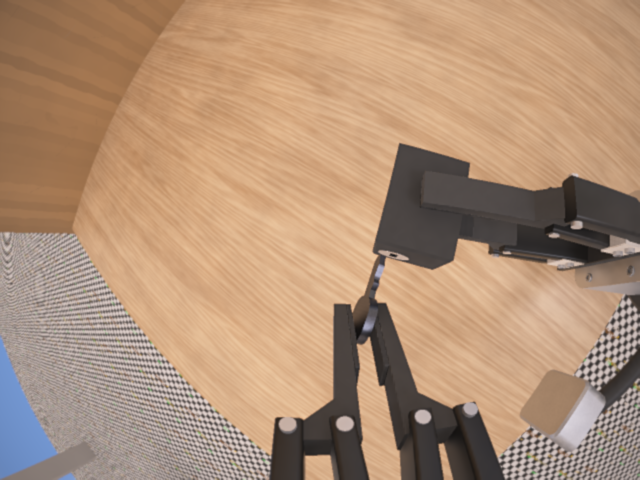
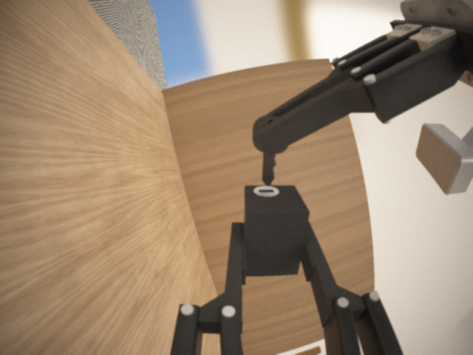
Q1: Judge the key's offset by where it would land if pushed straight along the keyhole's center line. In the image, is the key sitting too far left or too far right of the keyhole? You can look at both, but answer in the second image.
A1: Right
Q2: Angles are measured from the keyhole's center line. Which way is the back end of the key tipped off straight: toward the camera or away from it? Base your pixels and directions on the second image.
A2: The back end is tipped away from the camera.
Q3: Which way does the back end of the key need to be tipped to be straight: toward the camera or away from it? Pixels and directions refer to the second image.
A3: The back end needs to be tipped toward the camera.
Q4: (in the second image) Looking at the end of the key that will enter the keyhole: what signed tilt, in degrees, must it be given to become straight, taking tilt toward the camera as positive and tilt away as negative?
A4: -2°
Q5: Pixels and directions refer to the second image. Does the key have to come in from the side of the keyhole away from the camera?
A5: Yes
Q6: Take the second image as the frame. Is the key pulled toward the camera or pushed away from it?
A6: pushed
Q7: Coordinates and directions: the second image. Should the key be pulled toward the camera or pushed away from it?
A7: pulled
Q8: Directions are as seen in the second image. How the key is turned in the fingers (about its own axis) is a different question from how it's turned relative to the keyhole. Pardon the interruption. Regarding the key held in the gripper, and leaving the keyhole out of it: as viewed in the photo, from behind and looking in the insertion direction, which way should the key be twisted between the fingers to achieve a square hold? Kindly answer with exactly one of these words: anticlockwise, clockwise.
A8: anticlockwise
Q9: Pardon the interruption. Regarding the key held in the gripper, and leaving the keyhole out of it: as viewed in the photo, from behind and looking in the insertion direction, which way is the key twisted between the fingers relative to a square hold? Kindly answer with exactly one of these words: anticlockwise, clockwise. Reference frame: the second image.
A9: clockwise
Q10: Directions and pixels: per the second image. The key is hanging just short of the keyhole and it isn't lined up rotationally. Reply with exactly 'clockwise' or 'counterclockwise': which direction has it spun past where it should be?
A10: clockwise
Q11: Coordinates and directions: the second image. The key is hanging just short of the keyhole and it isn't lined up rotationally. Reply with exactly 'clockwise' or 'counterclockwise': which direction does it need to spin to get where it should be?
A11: counterclockwise
